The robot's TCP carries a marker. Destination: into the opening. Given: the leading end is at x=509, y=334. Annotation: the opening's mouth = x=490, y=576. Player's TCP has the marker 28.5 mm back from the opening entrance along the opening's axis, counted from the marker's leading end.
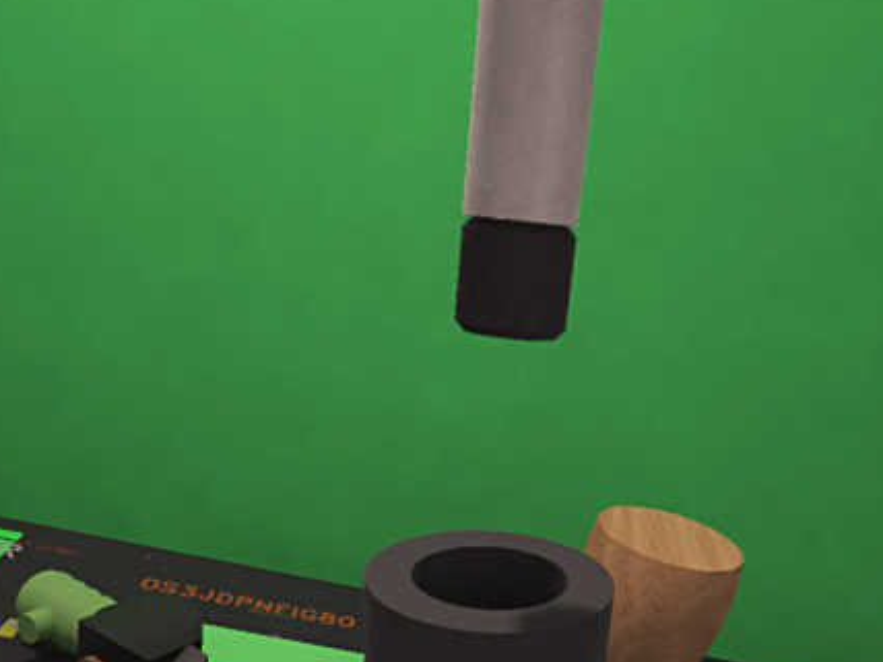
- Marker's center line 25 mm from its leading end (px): x=535, y=67
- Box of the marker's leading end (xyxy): [463, 328, 555, 341]
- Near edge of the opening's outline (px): x=487, y=610
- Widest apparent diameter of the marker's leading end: 92 px
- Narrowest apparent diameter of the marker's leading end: 9 px
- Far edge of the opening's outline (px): x=491, y=546
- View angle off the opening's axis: 66°
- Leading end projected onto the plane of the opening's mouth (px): x=494, y=583
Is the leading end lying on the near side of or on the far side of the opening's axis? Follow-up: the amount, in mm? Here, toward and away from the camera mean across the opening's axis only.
Near side, 2 mm
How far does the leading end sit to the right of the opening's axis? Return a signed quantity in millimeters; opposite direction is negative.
1
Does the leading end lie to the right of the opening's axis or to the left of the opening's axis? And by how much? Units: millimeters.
Right, 1 mm
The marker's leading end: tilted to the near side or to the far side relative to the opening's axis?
Near side
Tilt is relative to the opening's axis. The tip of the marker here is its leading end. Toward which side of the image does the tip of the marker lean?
Left
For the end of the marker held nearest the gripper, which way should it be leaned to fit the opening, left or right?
left
